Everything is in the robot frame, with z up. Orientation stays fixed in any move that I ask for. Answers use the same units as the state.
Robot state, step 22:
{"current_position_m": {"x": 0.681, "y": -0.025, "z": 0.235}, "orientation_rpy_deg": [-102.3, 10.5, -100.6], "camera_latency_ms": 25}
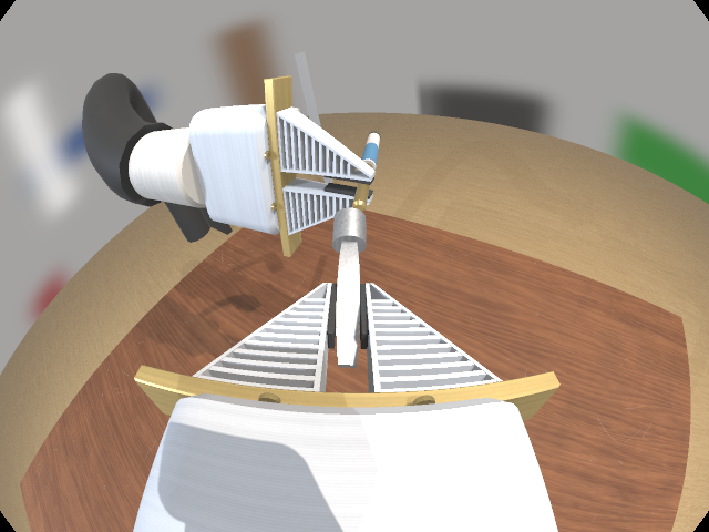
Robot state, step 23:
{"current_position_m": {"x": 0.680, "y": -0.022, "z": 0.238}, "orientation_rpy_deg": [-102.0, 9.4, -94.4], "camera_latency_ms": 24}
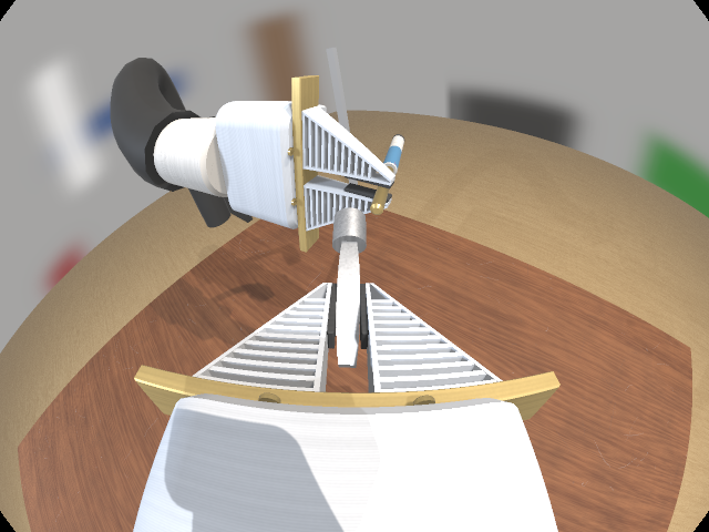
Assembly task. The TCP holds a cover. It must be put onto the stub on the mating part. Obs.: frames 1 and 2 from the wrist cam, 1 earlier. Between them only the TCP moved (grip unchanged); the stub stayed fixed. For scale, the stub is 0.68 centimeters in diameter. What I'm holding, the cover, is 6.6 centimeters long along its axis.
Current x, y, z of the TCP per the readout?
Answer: {"x": 0.680, "y": -0.022, "z": 0.238}
